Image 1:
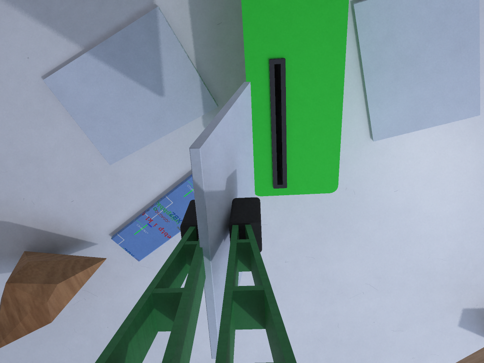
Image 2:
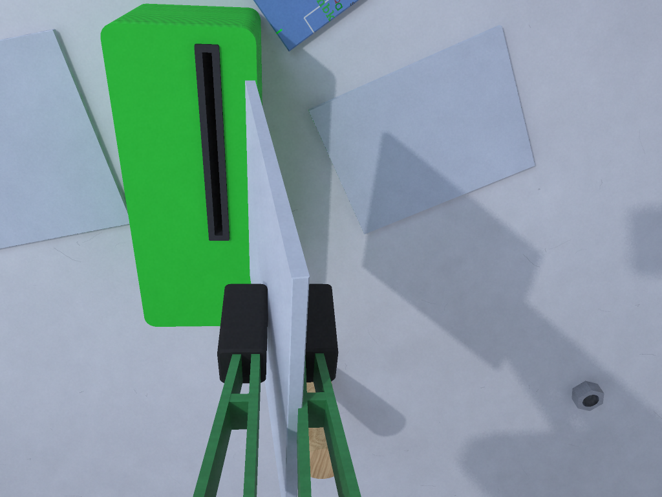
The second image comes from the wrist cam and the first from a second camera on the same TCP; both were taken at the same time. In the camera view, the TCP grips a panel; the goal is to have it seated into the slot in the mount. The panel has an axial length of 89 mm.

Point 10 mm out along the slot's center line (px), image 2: x=210, y=162
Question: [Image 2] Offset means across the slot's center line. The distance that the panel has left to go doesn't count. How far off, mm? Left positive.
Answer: -14.9 mm
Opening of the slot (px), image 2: x=213, y=152
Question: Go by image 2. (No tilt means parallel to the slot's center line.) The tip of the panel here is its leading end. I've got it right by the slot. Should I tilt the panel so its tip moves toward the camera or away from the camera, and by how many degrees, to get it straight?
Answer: Tip away from the camera, 3.4°
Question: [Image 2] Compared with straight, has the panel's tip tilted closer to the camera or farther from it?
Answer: Closer to the camera.
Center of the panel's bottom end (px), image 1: x=250, y=155
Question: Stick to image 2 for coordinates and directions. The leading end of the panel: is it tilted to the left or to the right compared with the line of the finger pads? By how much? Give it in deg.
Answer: Left, 7.6°
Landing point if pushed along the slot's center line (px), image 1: x=250, y=130
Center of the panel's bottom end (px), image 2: x=252, y=188
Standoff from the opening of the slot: 31.6 mm
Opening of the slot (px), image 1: x=278, y=129
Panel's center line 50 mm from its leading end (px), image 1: x=231, y=203
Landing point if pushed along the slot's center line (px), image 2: x=256, y=152
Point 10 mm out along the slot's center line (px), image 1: x=280, y=136
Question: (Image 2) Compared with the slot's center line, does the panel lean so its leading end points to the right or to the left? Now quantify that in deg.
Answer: Left, 8.5°
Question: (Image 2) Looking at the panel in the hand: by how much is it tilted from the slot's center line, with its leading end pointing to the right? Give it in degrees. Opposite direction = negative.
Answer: -8.5
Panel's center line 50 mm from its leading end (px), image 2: x=270, y=289
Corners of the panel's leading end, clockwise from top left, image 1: x=244, y=82, x=250, y=82, x=256, y=218, x=250, y=218
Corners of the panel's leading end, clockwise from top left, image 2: x=245, y=80, x=255, y=80, x=257, y=273, x=249, y=274
